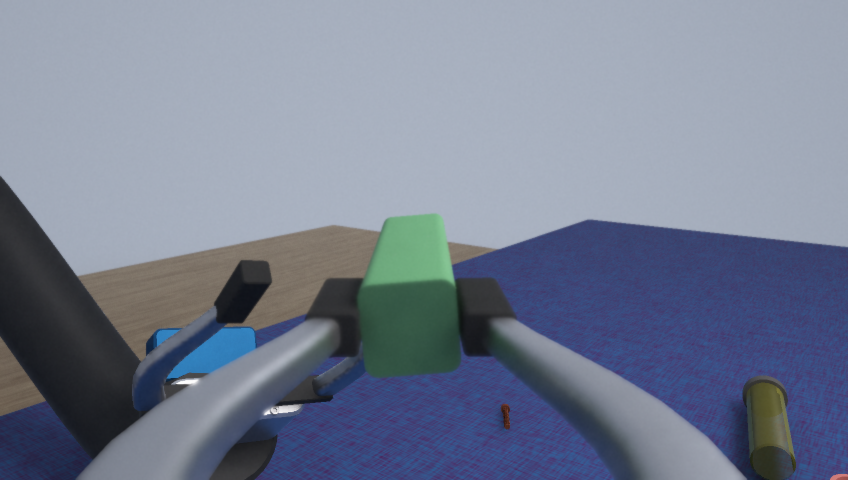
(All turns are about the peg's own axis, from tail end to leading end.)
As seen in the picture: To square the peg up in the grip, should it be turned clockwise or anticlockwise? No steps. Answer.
Clockwise
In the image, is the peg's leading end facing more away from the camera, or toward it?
Away
